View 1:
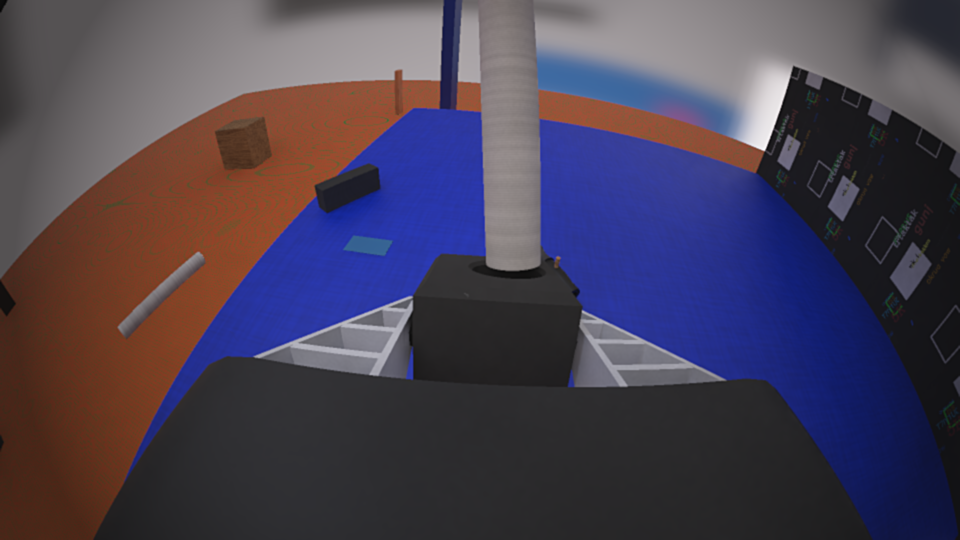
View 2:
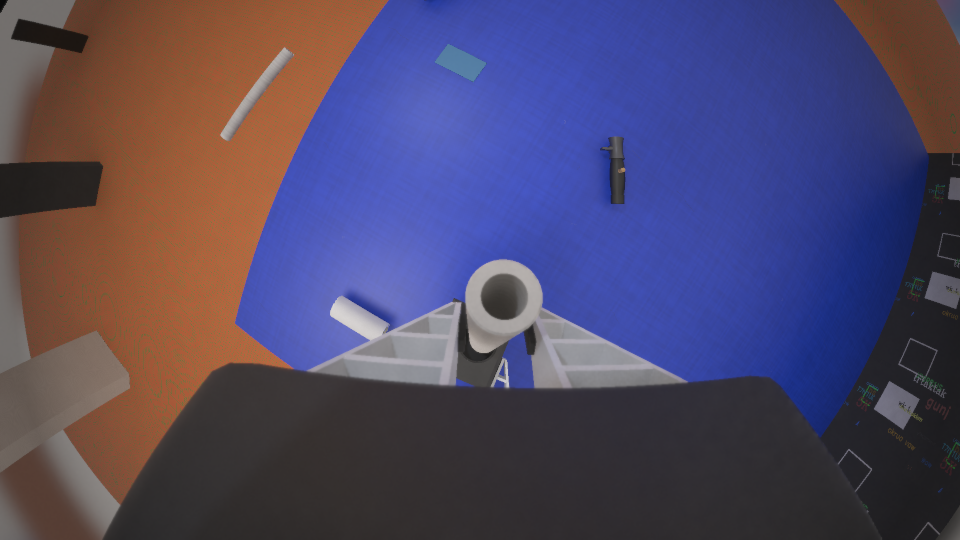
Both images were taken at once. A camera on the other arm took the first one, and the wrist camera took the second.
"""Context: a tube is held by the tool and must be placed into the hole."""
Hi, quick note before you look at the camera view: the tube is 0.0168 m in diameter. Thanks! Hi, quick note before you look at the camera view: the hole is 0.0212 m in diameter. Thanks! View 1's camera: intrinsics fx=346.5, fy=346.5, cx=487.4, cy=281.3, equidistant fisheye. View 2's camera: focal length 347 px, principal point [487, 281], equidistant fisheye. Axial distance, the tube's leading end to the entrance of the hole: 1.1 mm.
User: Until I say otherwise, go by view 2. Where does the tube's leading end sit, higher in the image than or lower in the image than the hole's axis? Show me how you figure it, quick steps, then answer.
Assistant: Tip at [483, 338], hole at [477, 343]
Gap along the axis ≈ 1.1 mm
Pushed straight in, it lands at [483, 339]
Its miss has a component of 4.3 px up in the image
Scale that way ≈ 1.69 px/mm
Offset = 4.3 / 1.69 = 2.5 mm
=> Higher

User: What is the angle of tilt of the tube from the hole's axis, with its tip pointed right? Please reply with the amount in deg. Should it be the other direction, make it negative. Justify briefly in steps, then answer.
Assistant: Tip at [483, 338]
50 mm back along its center line: [487, 331]
If it were straight, that would be at [500, 331]
The difference has a component of 12.5 px left
At about 2.22 px/mm, that's 12.5 / 2.22 = 5.6 mm
Its tail end leans asin(5.6 / 50) = 6° that way, so its tip points right
=> 6

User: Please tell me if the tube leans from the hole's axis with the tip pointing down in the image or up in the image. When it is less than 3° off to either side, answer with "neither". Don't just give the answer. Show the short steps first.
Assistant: Tip at [483, 338]
50 mm back along its center line: [487, 331]
If it were straight, that would be at [500, 331]
The difference has a component of 0.3 px up in the image
At about 2.24 px/mm, that's 0.3 / 2.24 = 0.1 mm
Its tail end leans asin(0.1 / 50) = 0° that way
=> neither

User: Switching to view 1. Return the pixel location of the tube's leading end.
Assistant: [513, 262]

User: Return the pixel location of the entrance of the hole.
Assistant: [507, 268]

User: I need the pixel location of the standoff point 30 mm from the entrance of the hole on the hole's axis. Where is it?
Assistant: [515, 167]

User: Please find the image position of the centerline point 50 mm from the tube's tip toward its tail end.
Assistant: [509, 99]

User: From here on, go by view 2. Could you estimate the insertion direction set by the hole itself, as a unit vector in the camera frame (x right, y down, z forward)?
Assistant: [-0.16, 0.23, 0.96]

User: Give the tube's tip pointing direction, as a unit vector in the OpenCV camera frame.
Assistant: [-0.05, 0.23, 0.97]

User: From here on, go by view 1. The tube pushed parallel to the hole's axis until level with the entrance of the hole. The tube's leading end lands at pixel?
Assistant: [513, 266]
